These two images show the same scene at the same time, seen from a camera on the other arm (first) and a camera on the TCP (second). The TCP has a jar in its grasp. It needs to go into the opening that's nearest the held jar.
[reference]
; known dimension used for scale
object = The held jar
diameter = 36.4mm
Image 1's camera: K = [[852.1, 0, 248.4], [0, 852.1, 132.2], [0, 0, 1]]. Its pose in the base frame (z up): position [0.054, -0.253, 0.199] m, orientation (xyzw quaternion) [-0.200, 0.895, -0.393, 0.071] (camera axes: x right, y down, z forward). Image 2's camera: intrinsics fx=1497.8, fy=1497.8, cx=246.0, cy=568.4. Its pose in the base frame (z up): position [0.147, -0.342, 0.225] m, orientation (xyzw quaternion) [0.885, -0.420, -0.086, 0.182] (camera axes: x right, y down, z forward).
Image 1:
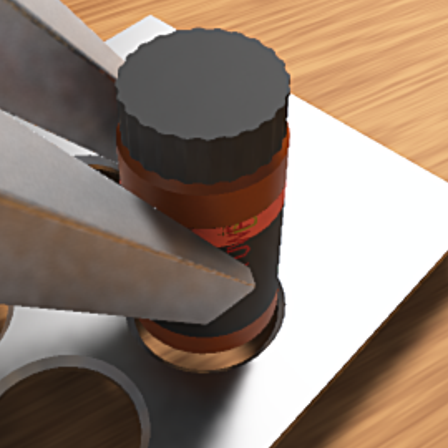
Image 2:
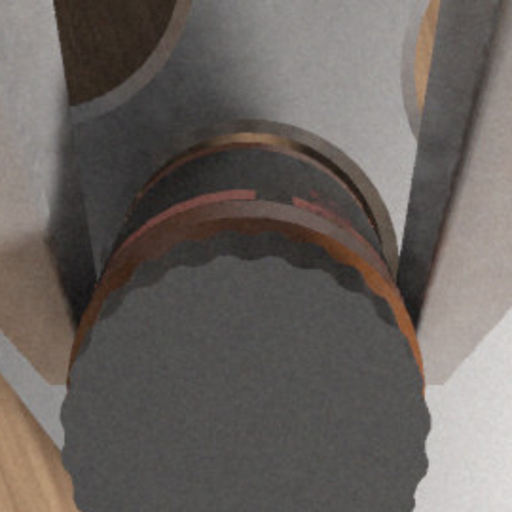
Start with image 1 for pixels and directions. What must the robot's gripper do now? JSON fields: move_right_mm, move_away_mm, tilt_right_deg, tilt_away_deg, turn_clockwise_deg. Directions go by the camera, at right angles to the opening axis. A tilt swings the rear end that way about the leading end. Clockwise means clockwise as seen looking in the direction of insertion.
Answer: {"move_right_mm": 0.2, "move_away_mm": 0.4, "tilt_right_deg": 0, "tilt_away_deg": 0, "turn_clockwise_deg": 0}
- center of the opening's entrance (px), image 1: (206, 301)
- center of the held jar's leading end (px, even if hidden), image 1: (205, 295)
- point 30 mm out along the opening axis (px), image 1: (205, 224)
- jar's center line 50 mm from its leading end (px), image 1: (204, 156)
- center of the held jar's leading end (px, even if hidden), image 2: (247, 277)
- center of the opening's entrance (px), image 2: (250, 274)
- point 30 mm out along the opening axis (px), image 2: (250, 327)
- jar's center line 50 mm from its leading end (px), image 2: (246, 377)
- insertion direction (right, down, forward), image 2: [0.00, -0.39, 0.92]
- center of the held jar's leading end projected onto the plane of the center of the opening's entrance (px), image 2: (247, 272)
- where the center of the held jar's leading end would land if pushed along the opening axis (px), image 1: (205, 303)
